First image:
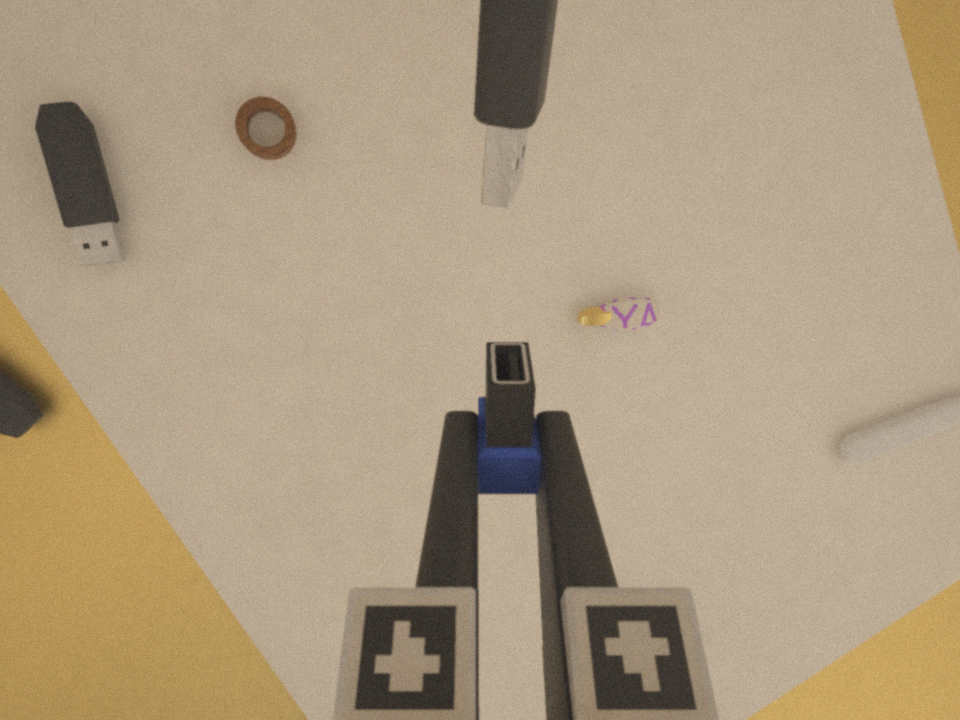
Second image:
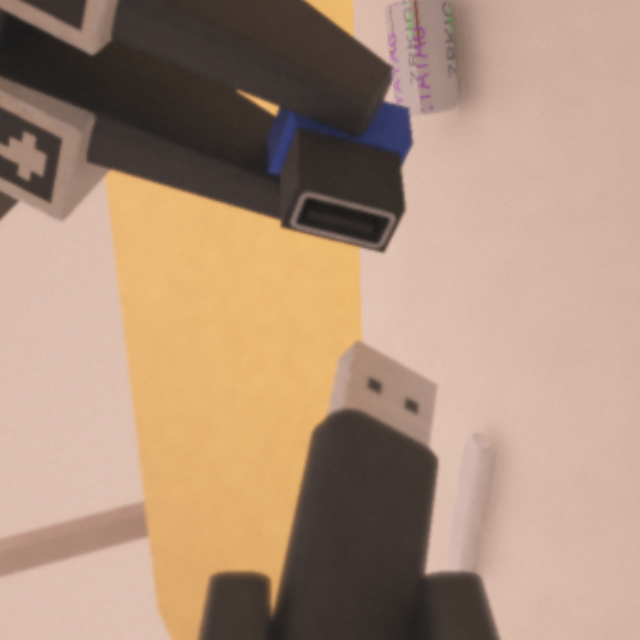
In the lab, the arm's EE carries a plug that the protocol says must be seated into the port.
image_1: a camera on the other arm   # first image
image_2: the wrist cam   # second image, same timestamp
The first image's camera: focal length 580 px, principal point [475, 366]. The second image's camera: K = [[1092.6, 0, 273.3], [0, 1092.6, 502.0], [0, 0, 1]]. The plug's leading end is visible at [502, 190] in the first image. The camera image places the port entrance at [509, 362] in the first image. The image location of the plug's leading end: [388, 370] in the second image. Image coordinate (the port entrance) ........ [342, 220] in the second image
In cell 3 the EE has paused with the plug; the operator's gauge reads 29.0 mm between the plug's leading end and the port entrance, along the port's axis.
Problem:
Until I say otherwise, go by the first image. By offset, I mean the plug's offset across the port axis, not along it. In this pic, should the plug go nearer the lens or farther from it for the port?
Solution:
Nearer

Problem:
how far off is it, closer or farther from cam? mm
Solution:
farther, 4 mm

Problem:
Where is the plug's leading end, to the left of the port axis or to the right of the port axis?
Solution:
left

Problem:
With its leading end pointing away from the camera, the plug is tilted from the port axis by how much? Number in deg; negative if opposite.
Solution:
9.5

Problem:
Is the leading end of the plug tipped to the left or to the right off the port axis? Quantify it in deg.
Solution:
left, 4.1°

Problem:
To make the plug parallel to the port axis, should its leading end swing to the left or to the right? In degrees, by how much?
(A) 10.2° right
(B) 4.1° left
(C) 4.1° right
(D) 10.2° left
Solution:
C

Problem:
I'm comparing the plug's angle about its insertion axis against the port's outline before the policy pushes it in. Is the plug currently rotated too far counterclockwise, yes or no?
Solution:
No.
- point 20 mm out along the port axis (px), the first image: [513, 254]
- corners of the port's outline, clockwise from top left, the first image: [494, 344], [521, 344], [526, 381], [496, 381]
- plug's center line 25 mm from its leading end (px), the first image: [520, 6]
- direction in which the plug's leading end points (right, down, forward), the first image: [-0.06, 0.75, 0.66]
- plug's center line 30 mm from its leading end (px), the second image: [353, 574]
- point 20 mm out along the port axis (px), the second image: [348, 322]
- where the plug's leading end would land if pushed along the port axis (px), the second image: [376, 218]
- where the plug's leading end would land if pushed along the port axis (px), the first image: [498, 350]

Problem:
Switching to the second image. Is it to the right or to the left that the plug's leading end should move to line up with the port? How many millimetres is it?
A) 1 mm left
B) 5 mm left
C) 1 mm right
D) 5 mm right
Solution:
B

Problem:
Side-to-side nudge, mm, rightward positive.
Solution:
-5 mm
